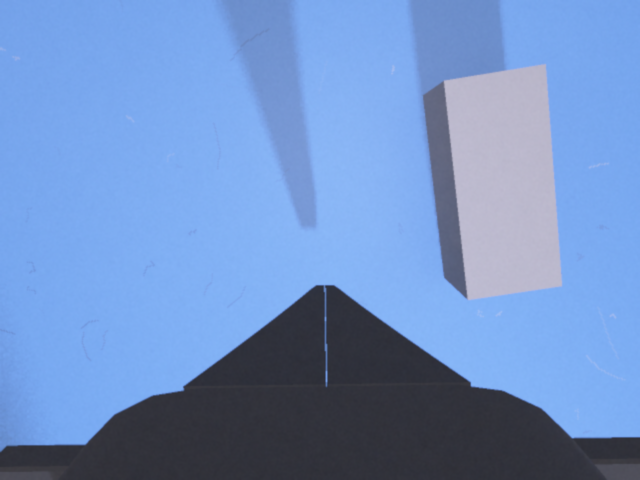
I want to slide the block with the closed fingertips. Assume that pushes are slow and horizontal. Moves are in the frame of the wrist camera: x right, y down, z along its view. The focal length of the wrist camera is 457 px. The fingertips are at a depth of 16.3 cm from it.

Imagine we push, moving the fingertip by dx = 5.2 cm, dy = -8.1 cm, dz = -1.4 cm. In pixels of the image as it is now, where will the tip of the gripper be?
(485, 54)

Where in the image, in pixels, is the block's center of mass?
(488, 184)

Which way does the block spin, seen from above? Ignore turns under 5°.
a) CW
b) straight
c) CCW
a

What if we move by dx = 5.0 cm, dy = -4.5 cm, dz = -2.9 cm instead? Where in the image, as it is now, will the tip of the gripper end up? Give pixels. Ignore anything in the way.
(496, 160)

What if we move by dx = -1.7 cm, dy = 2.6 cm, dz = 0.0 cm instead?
(276, 371)
